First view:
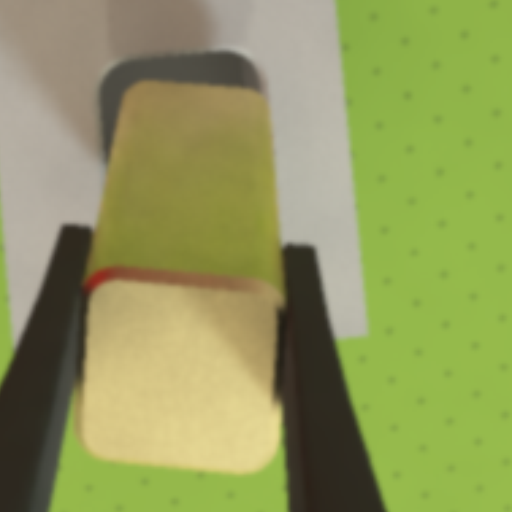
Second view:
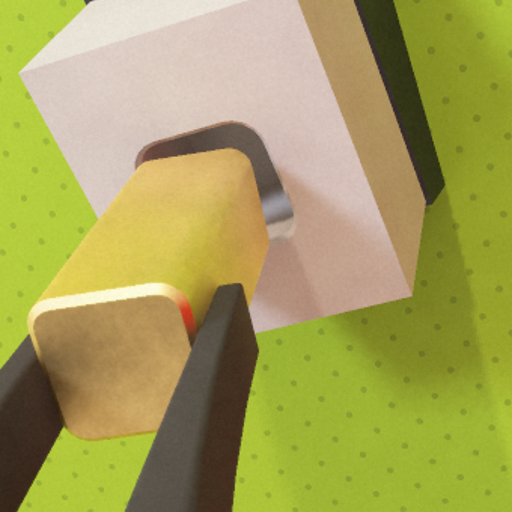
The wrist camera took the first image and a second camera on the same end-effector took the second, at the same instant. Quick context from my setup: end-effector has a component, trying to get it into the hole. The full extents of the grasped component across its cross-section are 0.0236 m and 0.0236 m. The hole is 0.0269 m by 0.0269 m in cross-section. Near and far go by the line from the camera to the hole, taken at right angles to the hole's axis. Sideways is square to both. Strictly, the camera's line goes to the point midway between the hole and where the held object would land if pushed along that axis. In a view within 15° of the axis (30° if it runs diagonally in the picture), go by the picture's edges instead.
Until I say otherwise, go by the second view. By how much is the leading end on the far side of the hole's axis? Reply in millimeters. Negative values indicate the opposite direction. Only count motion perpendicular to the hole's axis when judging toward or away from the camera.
-0.1
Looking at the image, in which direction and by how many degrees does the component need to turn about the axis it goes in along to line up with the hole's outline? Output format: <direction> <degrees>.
counterclockwise 9
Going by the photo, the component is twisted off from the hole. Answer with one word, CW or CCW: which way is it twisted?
CW
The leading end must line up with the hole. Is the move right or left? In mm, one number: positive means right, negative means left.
1.1
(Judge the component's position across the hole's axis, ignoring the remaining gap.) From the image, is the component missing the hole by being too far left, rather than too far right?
Yes
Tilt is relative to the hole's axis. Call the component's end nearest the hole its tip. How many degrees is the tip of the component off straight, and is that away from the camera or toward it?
10°, away from the camera
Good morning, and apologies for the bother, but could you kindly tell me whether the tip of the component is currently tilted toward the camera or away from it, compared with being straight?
Away
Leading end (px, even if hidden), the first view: (193,154)
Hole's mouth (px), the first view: (184,137)
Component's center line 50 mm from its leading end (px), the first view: (183,303)
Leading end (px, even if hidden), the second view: (203,209)
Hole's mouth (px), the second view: (216,194)
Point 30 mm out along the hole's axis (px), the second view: (179,271)
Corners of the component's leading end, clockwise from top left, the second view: (137,167), (243,150), (267,250), (165,266)
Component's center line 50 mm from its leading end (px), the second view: (148,317)
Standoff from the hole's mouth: 7.7 mm
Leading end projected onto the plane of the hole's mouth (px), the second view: (212,191)
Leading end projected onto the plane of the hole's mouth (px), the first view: (189,142)
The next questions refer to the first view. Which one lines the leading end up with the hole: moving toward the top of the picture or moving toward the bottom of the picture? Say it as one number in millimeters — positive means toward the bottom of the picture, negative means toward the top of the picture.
-0.8
